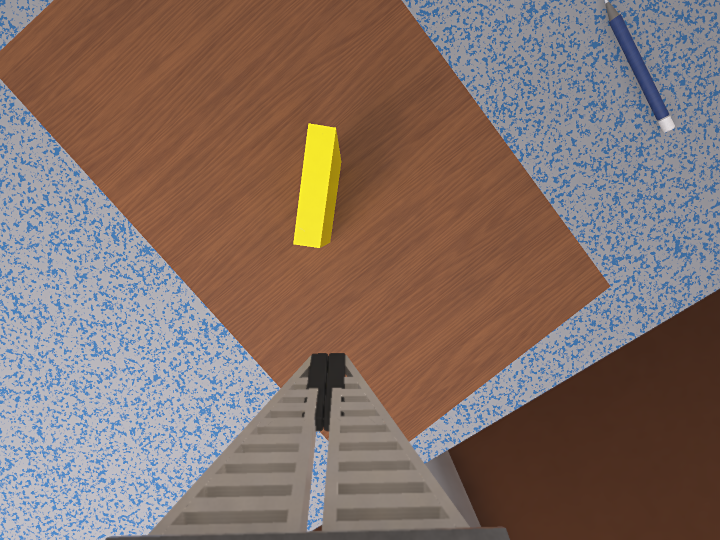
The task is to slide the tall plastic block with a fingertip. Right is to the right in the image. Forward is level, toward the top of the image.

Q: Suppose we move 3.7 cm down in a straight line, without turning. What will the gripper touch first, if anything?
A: Nothing
